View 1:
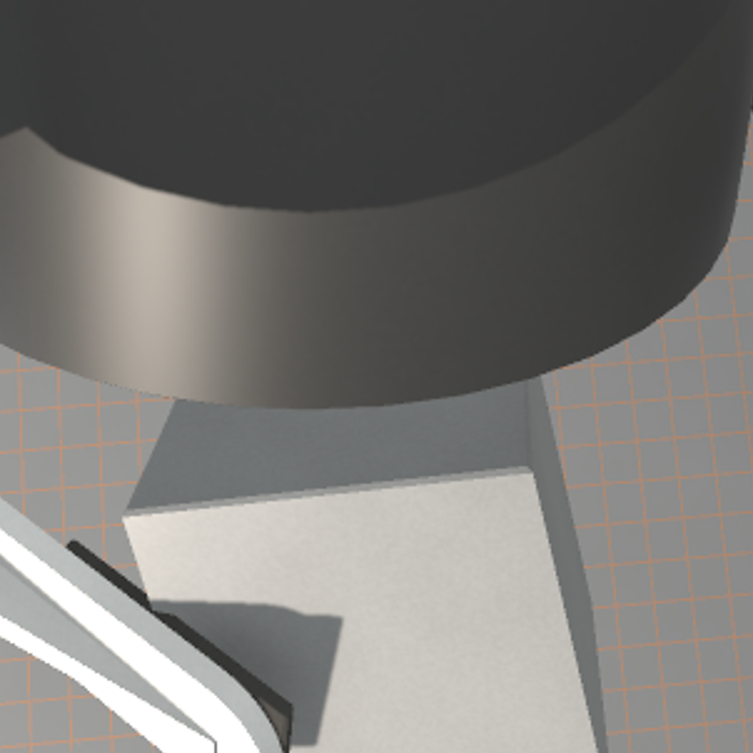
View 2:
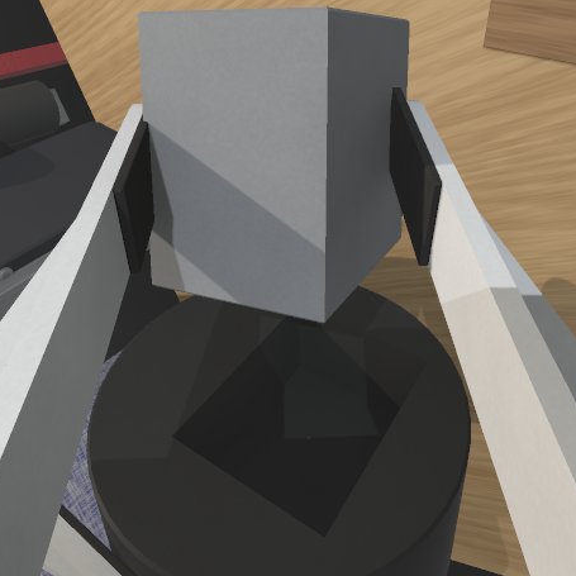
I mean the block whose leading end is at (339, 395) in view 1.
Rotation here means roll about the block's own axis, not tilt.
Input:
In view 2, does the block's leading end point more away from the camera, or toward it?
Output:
Away
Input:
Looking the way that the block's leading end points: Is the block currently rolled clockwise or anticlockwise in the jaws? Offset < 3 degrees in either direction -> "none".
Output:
Clockwise
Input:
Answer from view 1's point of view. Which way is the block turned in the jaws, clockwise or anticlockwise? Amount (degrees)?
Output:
27.7 degrees anticlockwise
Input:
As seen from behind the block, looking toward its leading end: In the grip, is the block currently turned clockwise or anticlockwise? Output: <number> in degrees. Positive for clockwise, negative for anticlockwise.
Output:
27.7
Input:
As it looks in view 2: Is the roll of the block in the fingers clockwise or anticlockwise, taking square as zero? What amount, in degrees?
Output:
27.7 degrees clockwise
